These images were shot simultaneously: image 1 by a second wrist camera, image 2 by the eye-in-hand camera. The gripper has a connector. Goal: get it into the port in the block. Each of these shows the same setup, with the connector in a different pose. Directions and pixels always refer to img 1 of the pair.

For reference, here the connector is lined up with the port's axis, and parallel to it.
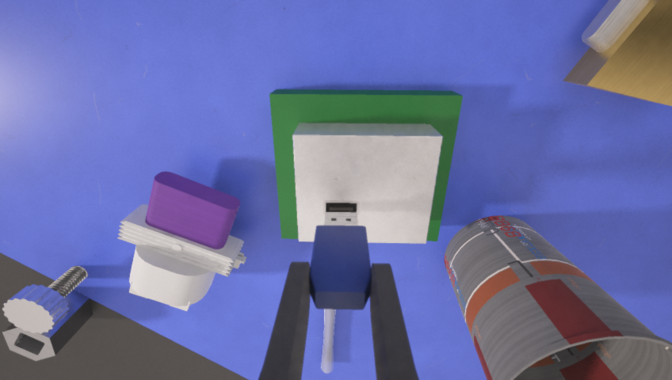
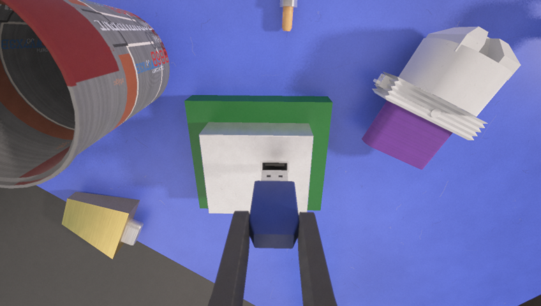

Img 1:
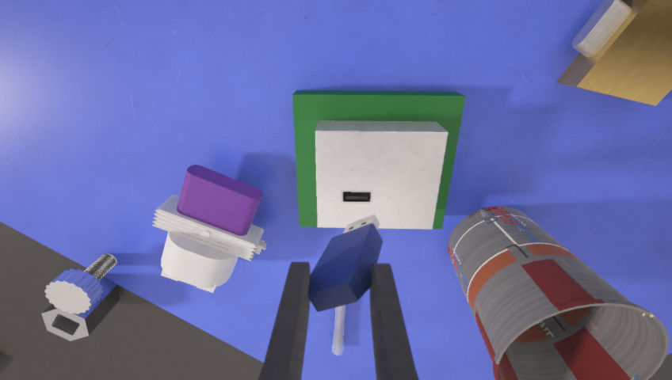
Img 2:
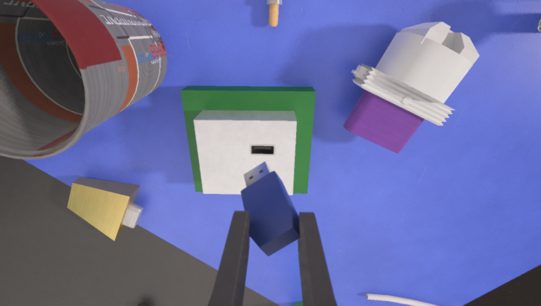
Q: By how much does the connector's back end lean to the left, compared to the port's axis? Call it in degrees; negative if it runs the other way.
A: 14
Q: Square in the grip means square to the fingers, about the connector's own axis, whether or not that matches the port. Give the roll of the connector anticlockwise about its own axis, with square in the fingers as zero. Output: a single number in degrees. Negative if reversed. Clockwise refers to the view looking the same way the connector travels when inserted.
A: 30
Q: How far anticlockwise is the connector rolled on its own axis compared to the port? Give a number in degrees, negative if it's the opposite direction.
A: 30
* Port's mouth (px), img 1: [356, 196]
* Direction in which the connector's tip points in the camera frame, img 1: [0.27, -0.35, 0.90]
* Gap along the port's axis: 23.1 mm

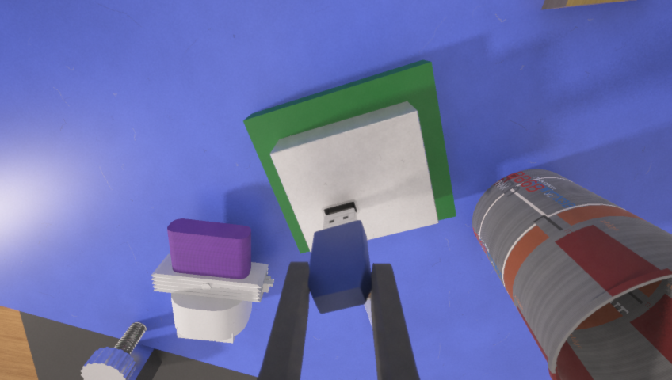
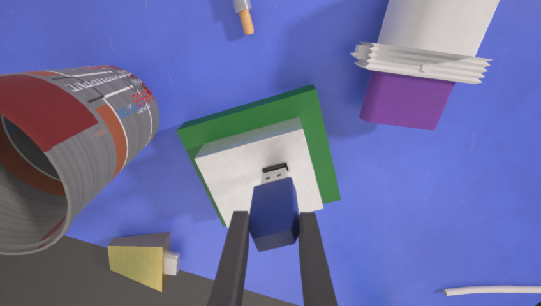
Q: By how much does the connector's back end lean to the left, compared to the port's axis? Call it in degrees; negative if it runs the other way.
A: 0
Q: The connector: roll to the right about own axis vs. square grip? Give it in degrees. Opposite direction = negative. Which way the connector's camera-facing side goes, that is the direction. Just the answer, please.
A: -19
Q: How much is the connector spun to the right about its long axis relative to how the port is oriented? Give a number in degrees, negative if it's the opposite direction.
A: -1
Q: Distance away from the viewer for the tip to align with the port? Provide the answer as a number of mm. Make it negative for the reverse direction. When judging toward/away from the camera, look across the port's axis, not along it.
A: 0.0
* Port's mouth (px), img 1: [340, 210]
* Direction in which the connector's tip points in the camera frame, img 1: [0.02, -0.43, 0.90]
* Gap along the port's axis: 4.6 mm

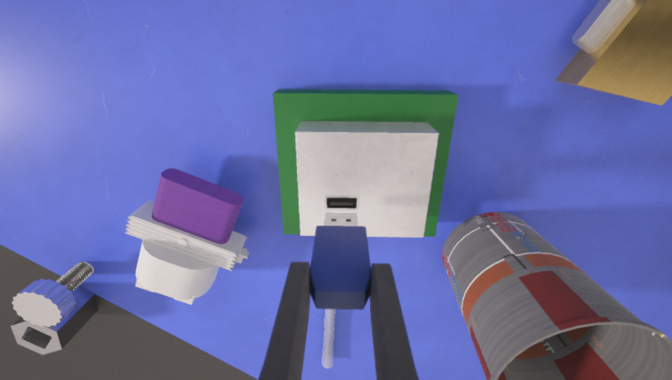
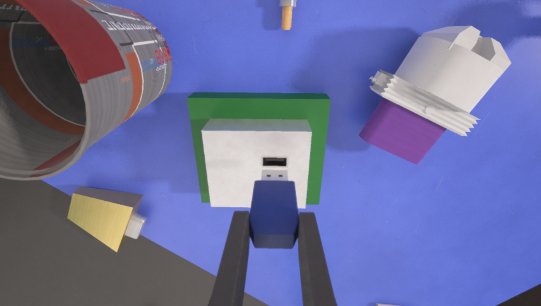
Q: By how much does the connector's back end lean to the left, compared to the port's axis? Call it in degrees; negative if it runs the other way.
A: 0
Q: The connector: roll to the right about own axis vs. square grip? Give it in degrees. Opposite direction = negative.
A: 0
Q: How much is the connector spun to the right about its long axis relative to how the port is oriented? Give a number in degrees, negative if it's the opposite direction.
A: 0
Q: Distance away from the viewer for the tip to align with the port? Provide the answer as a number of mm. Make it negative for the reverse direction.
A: -0.1
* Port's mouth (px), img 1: [341, 202]
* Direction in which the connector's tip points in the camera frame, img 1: [0.02, -0.42, 0.91]
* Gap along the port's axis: 12.0 mm

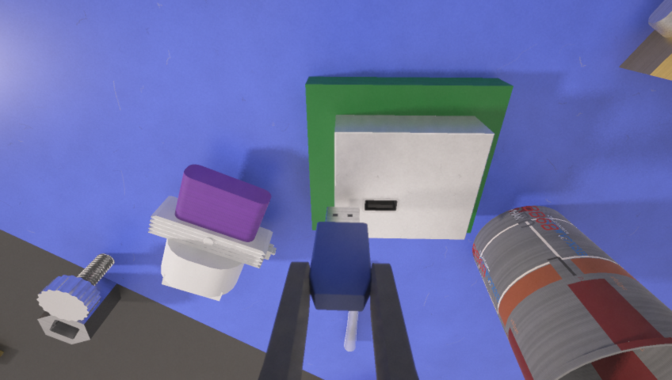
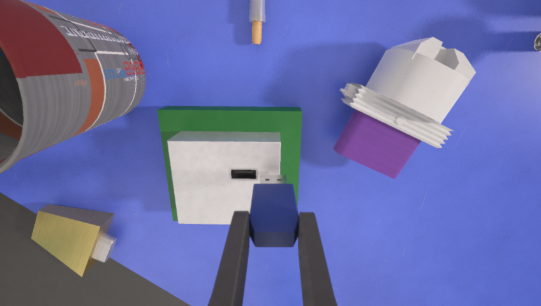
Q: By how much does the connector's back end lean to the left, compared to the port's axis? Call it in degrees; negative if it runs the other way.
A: 1
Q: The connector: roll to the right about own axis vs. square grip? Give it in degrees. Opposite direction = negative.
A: 0
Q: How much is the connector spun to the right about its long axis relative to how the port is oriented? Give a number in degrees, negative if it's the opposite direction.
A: 0
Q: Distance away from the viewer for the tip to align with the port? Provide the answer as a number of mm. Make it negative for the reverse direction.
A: 1.7
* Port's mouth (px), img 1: [380, 205]
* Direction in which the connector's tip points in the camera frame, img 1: [0.04, -0.49, 0.87]
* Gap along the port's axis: 4.5 mm

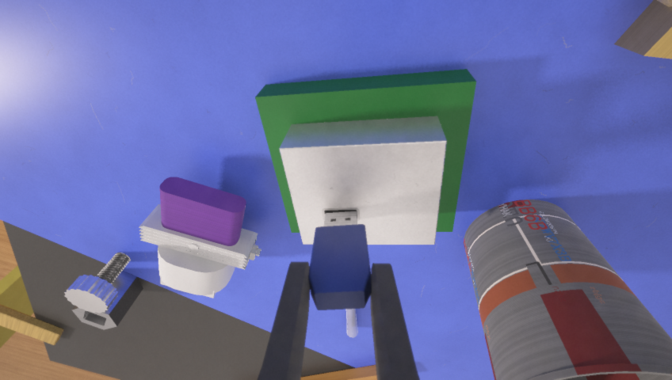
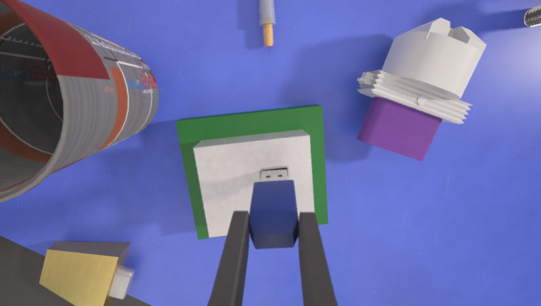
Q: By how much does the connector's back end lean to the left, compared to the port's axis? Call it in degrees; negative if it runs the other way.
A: -3
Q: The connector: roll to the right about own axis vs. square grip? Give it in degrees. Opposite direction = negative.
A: -5
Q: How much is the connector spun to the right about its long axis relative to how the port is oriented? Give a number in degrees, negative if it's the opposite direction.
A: 0
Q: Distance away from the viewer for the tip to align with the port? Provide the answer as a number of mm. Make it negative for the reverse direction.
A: -0.1
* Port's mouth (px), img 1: [340, 214]
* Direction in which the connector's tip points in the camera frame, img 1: [0.02, -0.43, 0.90]
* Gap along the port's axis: 1.1 mm
